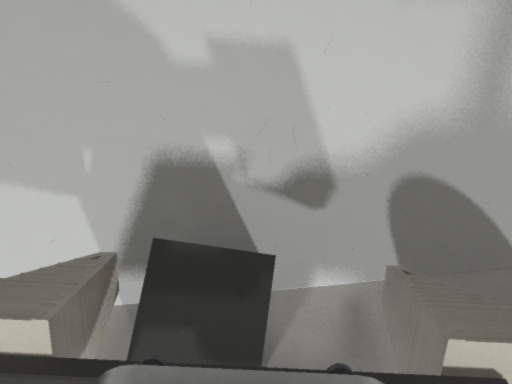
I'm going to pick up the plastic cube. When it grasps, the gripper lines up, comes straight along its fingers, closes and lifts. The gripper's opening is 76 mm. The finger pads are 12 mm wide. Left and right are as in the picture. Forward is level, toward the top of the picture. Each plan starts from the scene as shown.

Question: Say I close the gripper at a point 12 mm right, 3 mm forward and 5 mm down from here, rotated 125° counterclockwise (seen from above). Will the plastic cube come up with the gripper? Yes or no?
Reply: No

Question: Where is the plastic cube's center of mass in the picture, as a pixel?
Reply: [208, 315]

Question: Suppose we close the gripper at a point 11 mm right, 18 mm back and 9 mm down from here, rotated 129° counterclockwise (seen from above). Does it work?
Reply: No.

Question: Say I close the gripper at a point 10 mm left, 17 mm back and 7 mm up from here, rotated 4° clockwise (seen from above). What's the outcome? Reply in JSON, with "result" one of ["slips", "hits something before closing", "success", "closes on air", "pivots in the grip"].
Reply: {"result": "success"}

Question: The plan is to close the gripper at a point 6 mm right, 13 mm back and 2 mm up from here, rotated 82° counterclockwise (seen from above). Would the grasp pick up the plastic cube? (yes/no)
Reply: yes

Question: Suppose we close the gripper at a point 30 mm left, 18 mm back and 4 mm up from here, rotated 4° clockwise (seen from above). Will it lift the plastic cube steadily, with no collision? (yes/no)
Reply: yes

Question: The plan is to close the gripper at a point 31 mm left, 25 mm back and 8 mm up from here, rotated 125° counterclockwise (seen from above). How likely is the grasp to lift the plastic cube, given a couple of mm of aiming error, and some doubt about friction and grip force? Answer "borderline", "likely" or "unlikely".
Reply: unlikely

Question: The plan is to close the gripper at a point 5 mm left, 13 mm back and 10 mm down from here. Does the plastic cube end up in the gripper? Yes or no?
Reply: Yes

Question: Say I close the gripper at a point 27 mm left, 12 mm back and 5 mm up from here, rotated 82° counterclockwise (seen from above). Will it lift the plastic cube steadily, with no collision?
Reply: Yes

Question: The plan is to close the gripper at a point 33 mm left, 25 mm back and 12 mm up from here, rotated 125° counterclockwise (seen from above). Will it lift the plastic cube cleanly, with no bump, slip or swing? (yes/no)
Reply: no

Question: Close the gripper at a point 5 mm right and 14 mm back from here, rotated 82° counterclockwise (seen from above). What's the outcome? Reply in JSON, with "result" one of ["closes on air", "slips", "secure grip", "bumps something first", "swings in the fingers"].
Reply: {"result": "secure grip"}
